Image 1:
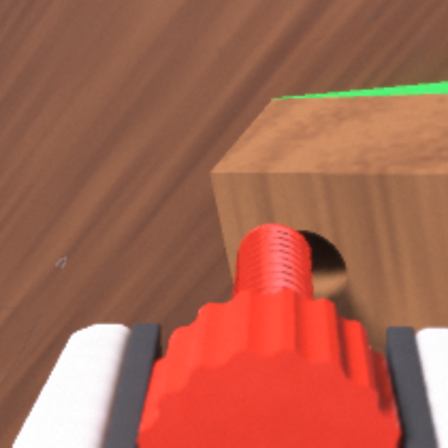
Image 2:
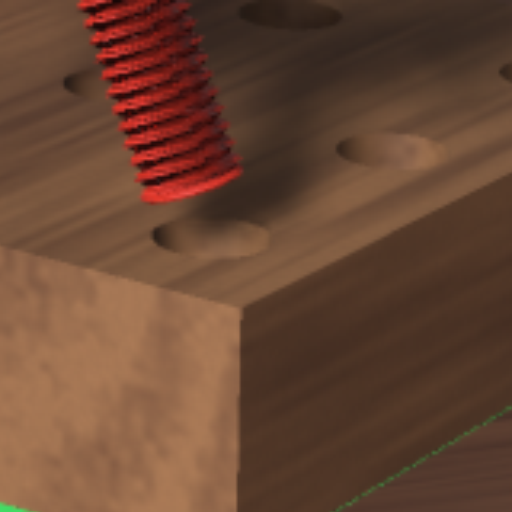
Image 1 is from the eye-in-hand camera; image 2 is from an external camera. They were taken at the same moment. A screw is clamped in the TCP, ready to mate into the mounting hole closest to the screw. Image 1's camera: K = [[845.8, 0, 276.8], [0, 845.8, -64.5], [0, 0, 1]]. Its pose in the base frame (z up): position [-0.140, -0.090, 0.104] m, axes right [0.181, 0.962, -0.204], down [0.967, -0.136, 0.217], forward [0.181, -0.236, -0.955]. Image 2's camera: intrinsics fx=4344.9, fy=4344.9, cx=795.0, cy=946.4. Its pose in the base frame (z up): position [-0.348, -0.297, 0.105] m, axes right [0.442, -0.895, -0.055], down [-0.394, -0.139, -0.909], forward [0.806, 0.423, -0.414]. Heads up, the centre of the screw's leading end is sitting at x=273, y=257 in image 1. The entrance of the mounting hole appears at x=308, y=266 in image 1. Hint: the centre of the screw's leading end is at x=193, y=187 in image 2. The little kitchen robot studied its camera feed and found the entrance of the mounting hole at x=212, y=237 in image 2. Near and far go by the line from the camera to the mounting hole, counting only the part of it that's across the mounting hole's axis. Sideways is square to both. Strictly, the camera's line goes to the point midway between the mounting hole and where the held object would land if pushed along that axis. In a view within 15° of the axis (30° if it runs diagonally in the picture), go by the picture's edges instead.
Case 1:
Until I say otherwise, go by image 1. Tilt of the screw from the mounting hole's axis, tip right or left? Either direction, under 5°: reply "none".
Left
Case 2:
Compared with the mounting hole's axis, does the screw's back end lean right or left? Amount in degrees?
15° right
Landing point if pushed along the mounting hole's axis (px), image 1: x=290, y=229
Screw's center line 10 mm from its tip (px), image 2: x=149, y=54
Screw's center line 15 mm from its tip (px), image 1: x=272, y=345
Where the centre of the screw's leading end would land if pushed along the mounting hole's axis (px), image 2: x=192, y=257
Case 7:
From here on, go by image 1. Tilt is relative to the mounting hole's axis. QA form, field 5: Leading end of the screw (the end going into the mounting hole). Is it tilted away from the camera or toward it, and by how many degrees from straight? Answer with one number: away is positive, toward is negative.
15°
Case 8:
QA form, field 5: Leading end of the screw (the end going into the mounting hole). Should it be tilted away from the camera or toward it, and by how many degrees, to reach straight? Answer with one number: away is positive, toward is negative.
-15°
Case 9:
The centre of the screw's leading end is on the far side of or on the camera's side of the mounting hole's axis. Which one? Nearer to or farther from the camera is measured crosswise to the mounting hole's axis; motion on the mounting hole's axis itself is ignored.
Camera's side
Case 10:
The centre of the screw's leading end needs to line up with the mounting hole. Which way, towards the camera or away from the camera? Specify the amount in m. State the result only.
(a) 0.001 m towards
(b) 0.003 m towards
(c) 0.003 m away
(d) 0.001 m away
c
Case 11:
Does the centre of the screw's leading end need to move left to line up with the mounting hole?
No
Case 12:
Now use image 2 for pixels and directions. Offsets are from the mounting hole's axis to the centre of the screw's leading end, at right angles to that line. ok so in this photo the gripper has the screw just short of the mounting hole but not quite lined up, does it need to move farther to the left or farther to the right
farther to the right
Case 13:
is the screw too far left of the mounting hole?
yes
